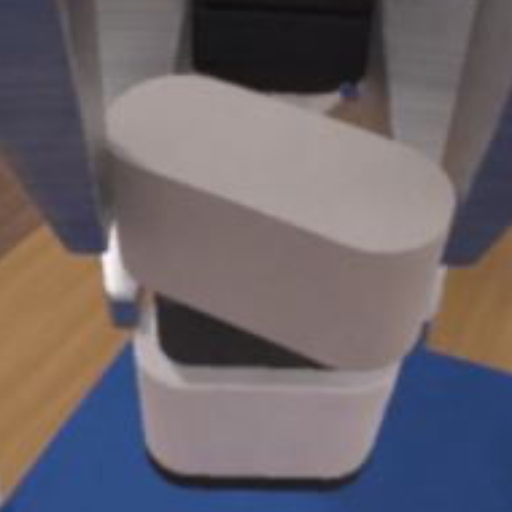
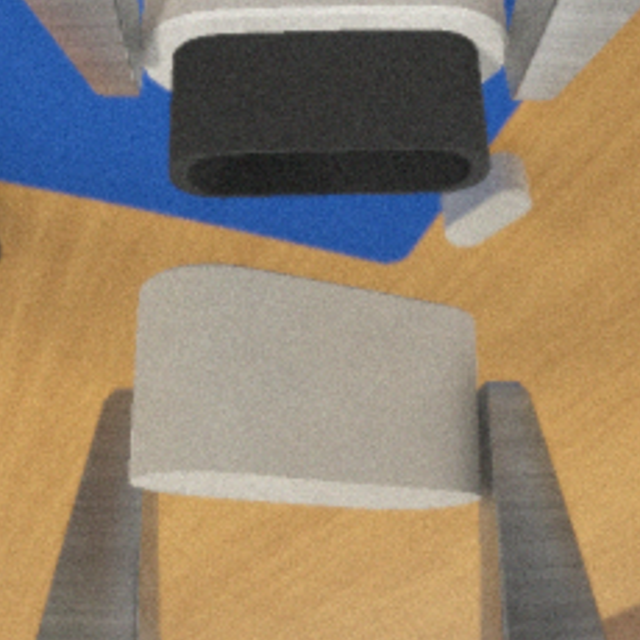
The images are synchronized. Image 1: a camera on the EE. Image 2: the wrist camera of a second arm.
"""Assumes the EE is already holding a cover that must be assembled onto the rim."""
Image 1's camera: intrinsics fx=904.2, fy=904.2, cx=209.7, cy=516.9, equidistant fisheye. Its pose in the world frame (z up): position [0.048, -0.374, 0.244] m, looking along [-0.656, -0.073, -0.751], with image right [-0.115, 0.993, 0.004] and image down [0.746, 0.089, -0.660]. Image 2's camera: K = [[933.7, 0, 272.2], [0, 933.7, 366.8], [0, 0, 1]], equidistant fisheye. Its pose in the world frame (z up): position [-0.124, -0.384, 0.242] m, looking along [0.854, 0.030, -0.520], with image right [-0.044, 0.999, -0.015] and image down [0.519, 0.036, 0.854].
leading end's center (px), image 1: (267, 278)
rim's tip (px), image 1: (275, 278)
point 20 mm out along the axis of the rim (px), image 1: (286, 174)
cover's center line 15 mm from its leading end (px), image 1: (272, 187)
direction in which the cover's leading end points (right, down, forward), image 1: [0.02, 0.43, 0.90]
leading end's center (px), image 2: (314, 308)
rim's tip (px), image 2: (329, 173)
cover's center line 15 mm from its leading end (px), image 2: (314, 446)
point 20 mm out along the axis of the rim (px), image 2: (335, 364)
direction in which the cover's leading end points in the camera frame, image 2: [0.02, -0.96, 0.27]
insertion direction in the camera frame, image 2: [-0.01, -0.97, 0.23]
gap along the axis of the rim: 11.7 mm
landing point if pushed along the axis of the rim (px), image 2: (312, 208)
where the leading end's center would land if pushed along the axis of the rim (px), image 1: (262, 334)

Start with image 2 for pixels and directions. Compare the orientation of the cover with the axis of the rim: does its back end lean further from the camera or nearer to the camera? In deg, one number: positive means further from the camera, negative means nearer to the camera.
-2

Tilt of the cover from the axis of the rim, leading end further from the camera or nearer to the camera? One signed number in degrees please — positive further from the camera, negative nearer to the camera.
2

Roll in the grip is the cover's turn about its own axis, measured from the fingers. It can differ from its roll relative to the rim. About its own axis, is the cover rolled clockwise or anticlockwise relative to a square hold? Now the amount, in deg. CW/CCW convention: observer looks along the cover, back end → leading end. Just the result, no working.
clockwise, 28°

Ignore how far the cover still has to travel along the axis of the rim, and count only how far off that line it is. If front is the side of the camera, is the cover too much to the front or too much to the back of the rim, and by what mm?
Too much to the back, 9.2 mm.

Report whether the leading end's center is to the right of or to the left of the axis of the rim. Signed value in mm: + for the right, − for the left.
-2.0

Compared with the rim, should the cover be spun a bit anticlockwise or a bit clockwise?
anticlockwise

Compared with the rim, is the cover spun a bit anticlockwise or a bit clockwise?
clockwise

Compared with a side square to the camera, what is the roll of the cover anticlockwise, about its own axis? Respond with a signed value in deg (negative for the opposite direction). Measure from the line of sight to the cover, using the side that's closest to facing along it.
-28
